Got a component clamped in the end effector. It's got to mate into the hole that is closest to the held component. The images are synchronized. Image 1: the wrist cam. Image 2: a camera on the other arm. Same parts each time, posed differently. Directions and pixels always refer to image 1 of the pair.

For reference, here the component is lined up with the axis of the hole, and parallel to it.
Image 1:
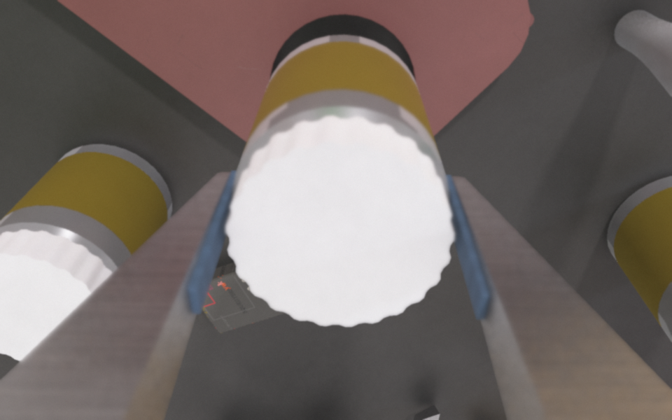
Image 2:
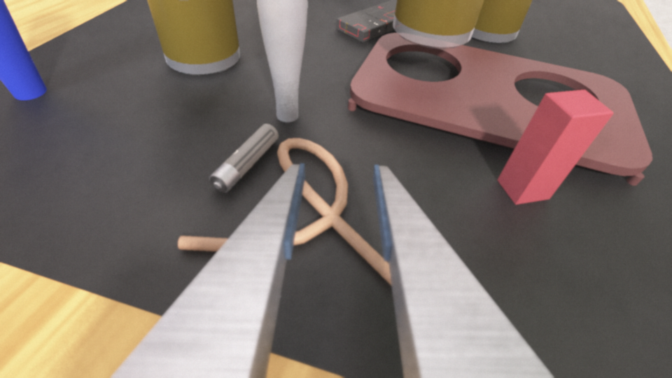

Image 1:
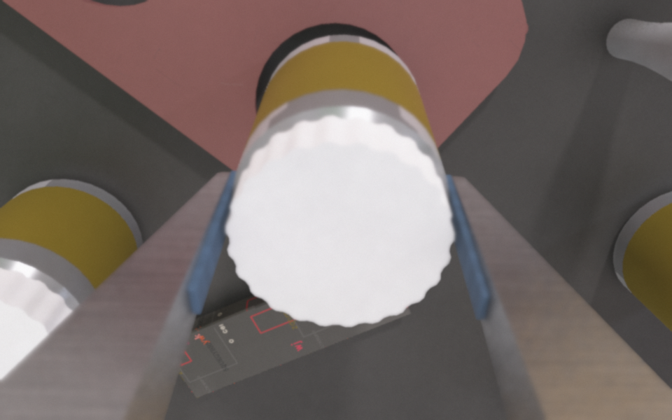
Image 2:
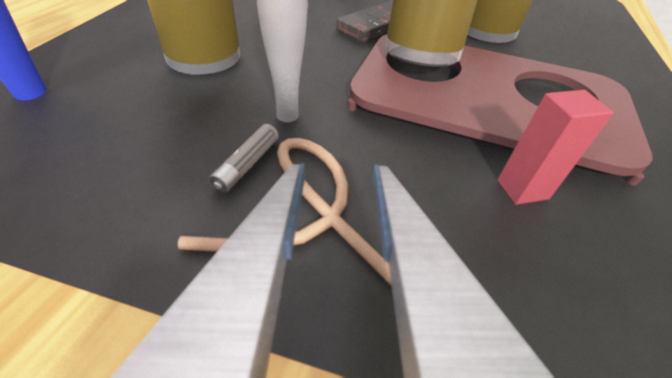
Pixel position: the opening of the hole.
[334, 105]
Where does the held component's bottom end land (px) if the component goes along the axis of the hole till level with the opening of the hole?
[340, 108]
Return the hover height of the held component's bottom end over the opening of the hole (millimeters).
4.9 mm

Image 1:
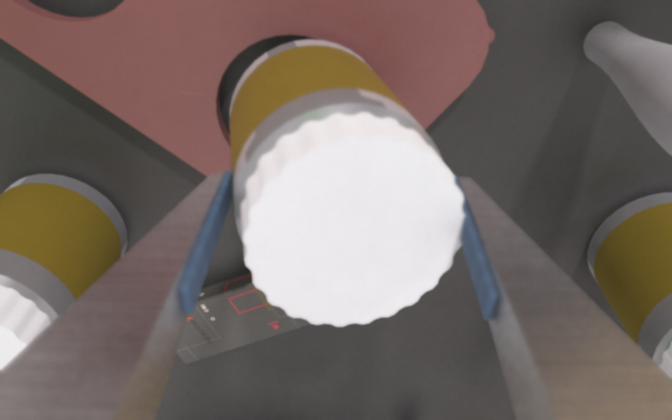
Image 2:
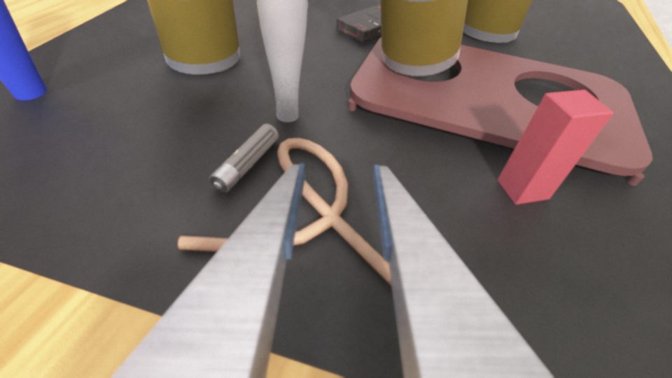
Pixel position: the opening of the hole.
[293, 113]
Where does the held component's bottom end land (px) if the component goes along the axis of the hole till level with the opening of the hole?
[309, 110]
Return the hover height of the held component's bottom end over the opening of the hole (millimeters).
5.8 mm

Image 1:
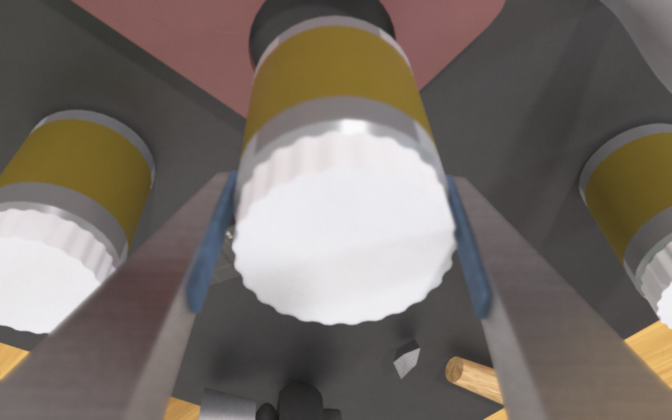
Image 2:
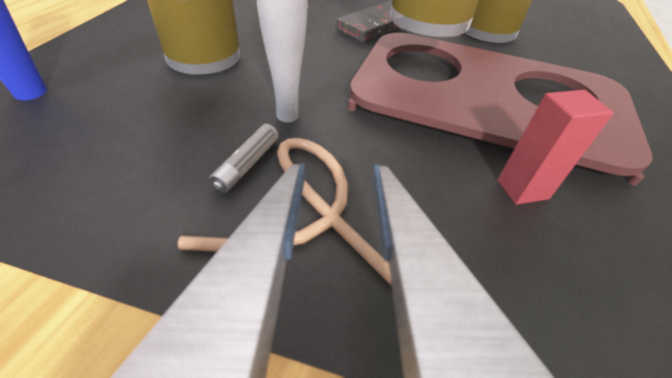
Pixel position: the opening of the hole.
[322, 52]
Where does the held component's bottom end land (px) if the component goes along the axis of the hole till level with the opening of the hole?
[330, 55]
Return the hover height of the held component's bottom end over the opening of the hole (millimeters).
26.1 mm
